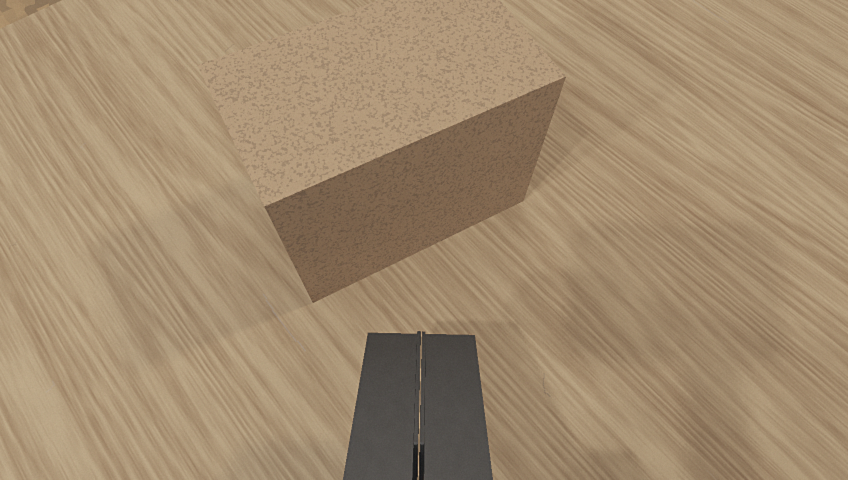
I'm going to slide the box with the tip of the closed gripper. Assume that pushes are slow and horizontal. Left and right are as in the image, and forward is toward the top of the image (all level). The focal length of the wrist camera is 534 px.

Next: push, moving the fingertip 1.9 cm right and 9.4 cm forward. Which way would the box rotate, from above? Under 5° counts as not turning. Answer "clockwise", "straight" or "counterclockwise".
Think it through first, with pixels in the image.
The push goes from (420, 354) to (477, 76).
In the image, it goes mostly up.
The center of mass is at (387, 144). Projected to the push's height, it's at (385, 124).
The push's line passes right of the center of mass.
Pushing up, right of the center of mass, turns it counterclockwise.
Answer: counterclockwise

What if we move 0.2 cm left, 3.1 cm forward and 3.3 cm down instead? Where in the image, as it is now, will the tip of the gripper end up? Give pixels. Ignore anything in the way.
(415, 288)

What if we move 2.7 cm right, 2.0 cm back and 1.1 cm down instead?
(525, 442)

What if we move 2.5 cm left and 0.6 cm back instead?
(319, 375)
